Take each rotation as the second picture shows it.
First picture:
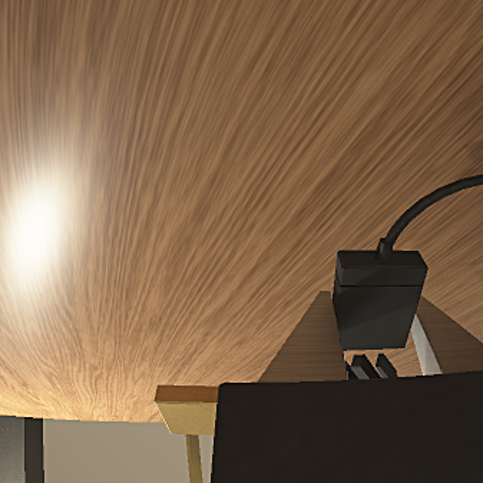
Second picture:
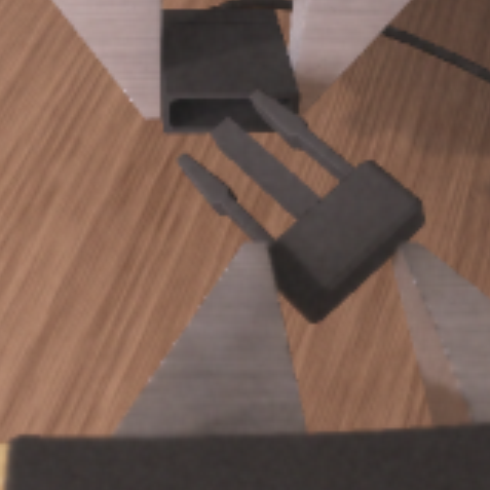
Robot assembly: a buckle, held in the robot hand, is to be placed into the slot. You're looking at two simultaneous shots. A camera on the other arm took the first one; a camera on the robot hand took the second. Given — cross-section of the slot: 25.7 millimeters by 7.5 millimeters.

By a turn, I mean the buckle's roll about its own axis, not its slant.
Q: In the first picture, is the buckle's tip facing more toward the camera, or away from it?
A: toward
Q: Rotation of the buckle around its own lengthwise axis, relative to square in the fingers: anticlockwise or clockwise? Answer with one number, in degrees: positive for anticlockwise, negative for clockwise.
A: 27
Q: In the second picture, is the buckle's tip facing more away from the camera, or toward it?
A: away
